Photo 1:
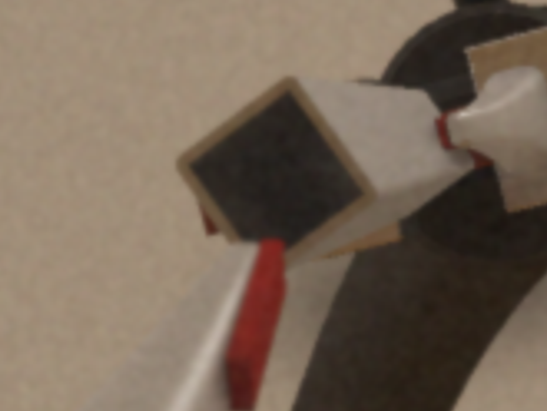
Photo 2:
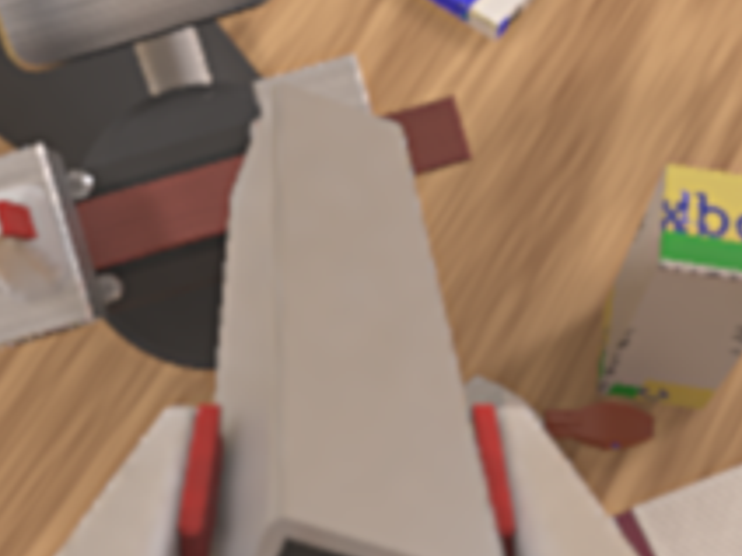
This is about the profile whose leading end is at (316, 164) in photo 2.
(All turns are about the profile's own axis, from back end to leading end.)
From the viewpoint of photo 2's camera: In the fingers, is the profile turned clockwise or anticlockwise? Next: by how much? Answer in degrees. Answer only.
22° clockwise
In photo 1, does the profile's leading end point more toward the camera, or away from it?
Toward
